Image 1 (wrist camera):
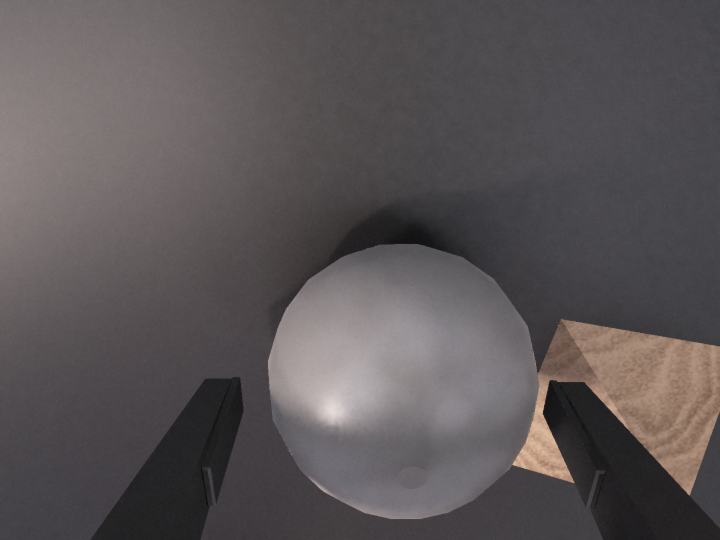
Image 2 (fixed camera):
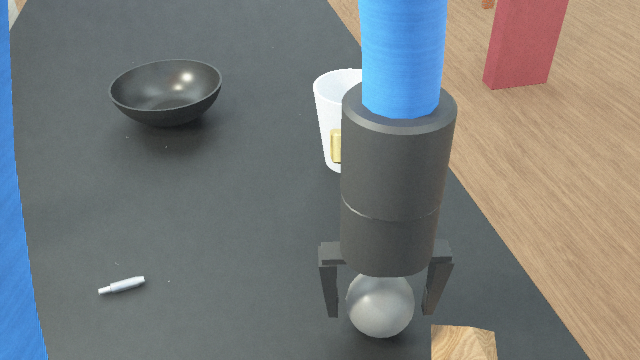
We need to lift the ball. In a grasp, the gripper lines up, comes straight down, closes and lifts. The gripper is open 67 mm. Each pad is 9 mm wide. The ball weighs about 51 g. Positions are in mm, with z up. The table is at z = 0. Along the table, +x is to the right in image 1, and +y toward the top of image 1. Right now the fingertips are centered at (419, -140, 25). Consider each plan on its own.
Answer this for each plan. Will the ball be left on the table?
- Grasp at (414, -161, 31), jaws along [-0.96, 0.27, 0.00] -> Yes
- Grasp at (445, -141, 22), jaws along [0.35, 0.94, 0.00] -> Yes
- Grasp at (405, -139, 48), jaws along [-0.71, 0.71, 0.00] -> Yes
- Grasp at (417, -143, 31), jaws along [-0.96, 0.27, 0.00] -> No
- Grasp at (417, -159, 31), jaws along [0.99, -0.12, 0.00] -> Yes
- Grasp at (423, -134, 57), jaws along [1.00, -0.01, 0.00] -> Yes
